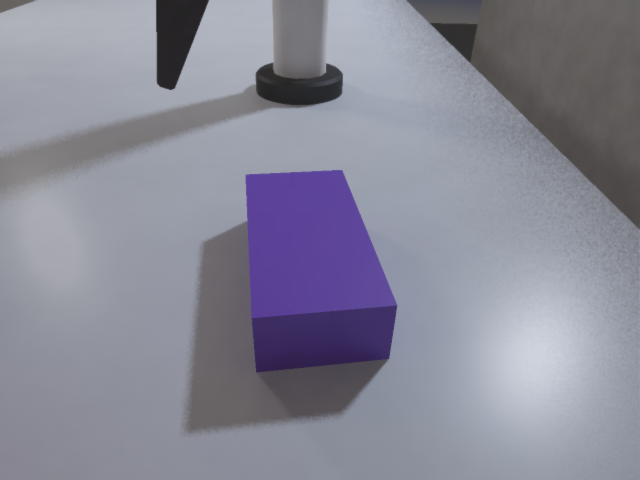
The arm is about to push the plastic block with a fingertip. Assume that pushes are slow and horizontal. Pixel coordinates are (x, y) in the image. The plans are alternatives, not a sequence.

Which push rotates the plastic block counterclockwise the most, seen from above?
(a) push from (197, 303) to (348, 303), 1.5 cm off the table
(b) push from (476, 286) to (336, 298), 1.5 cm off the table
(a)

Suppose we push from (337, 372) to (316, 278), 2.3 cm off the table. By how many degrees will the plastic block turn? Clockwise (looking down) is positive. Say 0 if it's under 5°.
0

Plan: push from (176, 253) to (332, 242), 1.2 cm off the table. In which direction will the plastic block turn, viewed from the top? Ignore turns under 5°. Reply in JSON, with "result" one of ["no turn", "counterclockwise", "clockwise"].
{"result": "clockwise"}

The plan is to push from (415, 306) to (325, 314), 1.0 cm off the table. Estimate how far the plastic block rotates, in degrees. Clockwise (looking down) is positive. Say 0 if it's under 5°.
19

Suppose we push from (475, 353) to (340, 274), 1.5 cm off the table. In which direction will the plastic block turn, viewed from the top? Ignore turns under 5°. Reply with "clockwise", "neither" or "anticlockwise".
clockwise

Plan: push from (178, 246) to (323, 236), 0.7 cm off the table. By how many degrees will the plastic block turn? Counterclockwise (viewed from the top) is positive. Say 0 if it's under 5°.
-43

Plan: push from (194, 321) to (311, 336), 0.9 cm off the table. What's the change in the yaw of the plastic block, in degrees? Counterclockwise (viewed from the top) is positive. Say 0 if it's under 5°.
29

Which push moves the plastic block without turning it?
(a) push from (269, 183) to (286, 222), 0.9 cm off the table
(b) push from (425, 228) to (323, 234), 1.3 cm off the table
(a)

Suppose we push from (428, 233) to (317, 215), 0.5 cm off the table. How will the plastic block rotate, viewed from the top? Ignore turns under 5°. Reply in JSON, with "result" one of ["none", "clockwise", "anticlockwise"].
{"result": "anticlockwise"}

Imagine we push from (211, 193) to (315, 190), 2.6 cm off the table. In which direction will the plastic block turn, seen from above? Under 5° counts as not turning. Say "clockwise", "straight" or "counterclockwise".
clockwise
